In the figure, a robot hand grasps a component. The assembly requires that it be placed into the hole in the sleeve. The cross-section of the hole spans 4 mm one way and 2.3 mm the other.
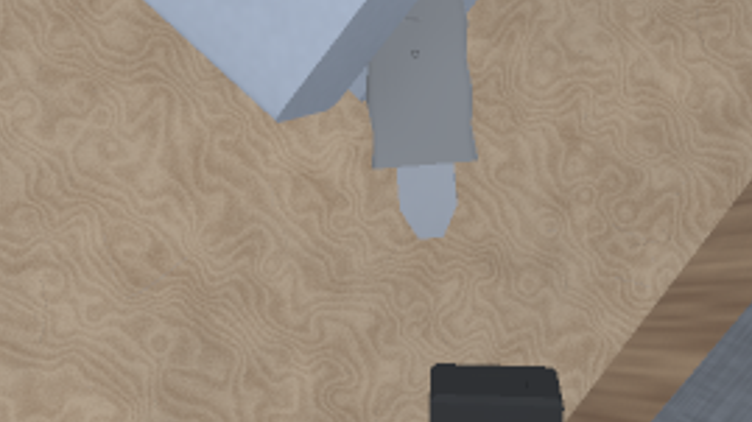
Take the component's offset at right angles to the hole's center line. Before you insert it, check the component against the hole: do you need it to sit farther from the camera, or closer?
Closer
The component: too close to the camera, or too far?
Too far
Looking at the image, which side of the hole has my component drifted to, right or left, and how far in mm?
Left, 4.4 mm
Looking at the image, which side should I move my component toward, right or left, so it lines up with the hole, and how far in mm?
Right, 4.4 mm
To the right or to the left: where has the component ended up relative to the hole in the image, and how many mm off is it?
To the left, 4.4 mm
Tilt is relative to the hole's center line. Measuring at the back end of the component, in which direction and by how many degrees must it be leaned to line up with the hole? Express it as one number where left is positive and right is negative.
-6°
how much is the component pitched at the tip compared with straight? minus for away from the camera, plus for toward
+5°
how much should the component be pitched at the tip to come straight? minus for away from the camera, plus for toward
-5°
